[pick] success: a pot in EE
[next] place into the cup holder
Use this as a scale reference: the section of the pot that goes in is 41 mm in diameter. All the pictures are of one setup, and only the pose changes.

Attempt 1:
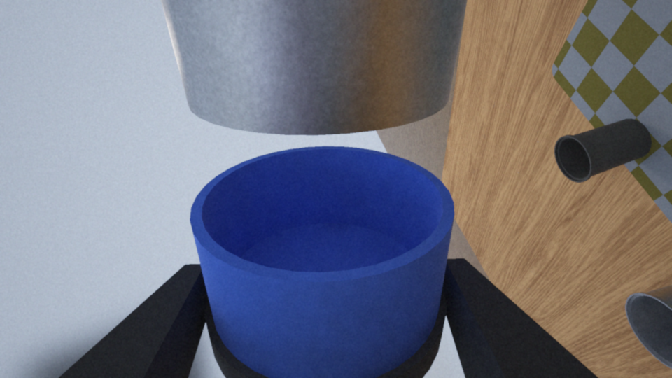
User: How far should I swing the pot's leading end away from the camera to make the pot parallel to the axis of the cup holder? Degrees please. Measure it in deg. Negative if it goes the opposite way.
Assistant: 0

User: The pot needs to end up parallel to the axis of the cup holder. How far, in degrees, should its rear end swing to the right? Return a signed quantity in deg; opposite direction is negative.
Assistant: 0

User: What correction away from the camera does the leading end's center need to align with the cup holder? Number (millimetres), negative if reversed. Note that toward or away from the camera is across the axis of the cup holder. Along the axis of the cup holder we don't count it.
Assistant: 0
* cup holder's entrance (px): [323, 193]

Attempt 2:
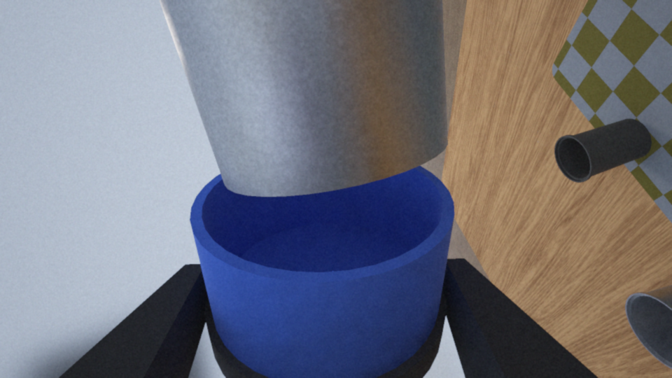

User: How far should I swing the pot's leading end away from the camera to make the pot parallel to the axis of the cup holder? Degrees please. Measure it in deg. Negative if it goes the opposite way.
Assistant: 10

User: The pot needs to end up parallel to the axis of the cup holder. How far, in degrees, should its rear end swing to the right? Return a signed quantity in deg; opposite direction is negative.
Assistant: 10

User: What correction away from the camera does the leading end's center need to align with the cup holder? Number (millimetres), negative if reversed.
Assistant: -3
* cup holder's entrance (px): [323, 193]

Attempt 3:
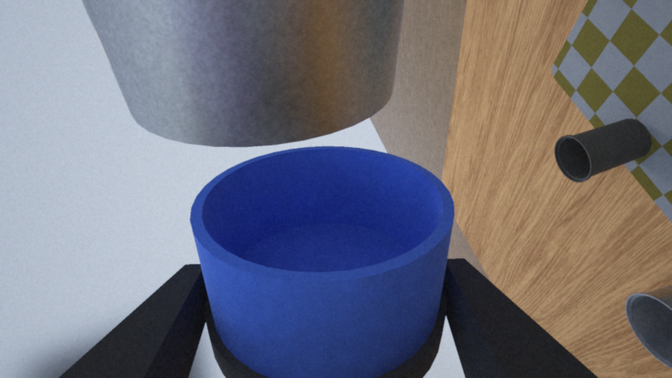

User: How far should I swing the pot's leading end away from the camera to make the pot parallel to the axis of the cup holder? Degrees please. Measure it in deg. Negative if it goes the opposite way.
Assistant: -7

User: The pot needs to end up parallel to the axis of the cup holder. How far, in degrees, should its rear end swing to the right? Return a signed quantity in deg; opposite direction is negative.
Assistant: 1

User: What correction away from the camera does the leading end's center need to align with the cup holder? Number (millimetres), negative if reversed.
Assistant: -1
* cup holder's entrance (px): [323, 193]

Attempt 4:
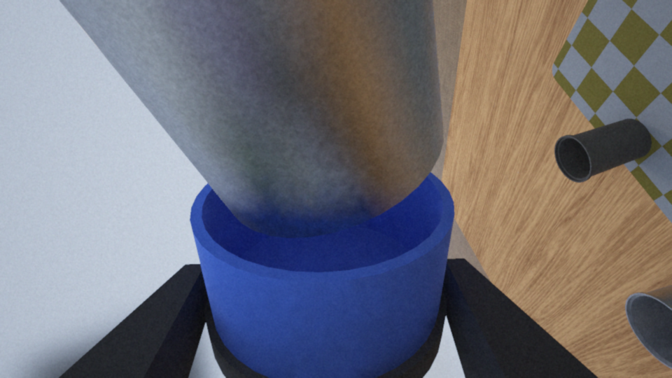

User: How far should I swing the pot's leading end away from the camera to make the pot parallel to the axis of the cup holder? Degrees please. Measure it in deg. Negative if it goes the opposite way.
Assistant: -12

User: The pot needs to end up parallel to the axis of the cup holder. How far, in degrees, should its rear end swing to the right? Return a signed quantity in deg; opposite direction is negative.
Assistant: 17

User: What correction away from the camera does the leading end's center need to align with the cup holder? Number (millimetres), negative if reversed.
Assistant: -2
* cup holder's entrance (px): [323, 193]

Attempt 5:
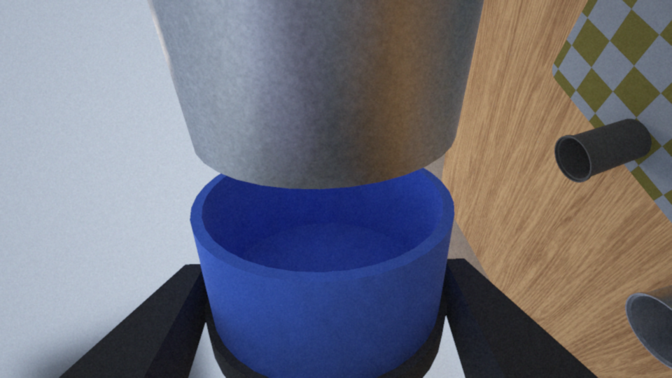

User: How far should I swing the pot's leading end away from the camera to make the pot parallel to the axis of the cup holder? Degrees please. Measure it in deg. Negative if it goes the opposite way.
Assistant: -3

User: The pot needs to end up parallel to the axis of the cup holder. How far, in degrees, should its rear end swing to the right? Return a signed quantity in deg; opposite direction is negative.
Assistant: 1

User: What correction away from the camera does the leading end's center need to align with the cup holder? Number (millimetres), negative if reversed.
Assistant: 3
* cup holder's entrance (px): [323, 193]

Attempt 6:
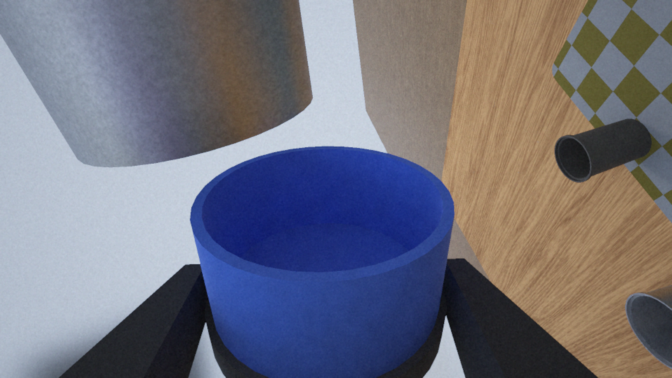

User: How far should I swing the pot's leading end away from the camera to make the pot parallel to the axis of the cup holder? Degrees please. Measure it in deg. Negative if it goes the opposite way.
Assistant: 2

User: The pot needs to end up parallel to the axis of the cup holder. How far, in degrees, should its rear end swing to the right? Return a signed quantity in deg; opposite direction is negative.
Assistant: 8

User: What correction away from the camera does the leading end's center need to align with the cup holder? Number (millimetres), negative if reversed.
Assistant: -9
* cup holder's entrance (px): [323, 193]

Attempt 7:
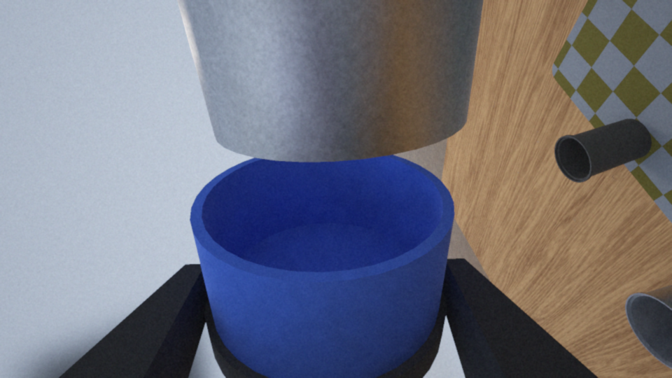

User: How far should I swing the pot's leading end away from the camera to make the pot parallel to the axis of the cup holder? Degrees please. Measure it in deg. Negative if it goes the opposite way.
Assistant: 3

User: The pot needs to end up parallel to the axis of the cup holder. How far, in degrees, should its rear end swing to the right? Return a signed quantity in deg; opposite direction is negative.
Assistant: 3

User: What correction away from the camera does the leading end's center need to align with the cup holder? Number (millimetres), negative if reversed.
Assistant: 0
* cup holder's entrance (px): [323, 193]

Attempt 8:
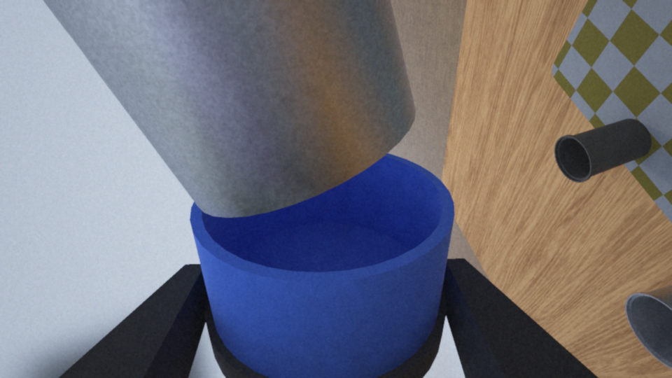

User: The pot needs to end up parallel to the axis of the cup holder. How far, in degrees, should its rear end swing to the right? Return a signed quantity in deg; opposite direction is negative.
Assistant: 20

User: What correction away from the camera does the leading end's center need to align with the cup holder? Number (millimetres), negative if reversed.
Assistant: -1
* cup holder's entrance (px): [323, 193]
